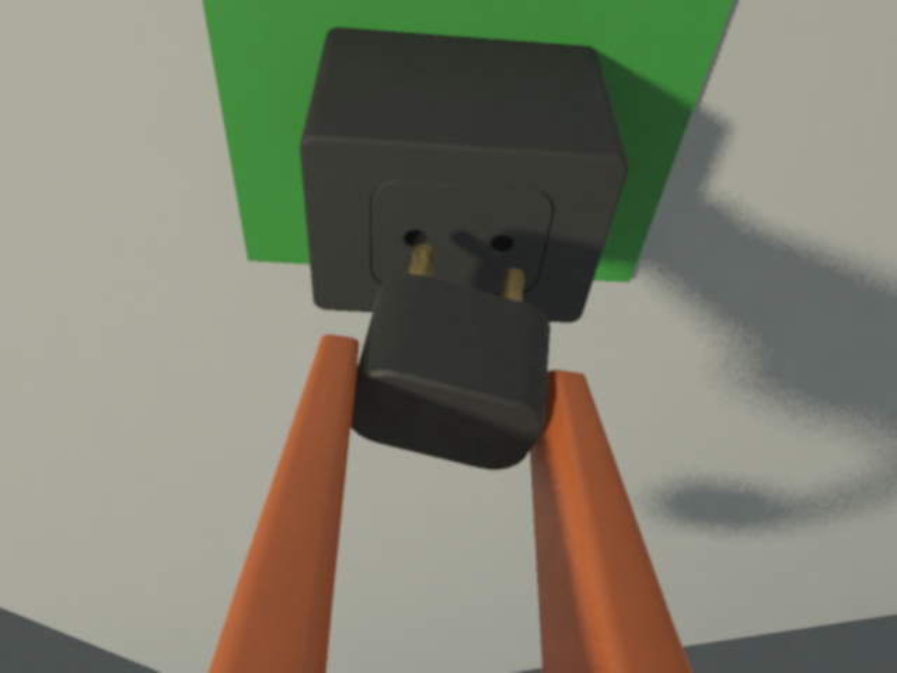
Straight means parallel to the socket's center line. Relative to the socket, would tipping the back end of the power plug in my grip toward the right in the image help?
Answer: Yes
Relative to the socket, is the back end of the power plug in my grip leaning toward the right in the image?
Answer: No
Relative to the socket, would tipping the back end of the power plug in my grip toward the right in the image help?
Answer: Yes
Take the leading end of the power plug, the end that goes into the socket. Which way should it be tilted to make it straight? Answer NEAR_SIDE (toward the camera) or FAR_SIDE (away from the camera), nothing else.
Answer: FAR_SIDE
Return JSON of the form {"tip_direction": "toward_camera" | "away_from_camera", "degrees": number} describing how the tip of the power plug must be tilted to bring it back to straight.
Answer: {"tip_direction": "away_from_camera", "degrees": 2}
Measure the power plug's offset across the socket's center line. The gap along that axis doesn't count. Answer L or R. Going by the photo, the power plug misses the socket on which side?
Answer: R
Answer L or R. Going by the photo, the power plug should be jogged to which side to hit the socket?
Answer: L
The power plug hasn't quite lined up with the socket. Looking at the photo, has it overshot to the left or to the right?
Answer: It has overshot to the right.
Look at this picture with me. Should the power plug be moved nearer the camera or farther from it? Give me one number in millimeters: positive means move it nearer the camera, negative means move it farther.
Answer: -3.4 mm
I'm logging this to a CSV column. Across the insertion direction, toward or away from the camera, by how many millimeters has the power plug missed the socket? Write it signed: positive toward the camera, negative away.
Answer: 3.4
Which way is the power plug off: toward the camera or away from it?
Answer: Toward the camera, 3.4 mm.
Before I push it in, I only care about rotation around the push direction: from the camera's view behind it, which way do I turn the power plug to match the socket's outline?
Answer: Counterclockwise
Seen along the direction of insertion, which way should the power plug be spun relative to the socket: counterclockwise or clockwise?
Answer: It should be spun counterclockwise.
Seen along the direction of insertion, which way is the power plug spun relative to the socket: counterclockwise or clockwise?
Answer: It's spun clockwise.
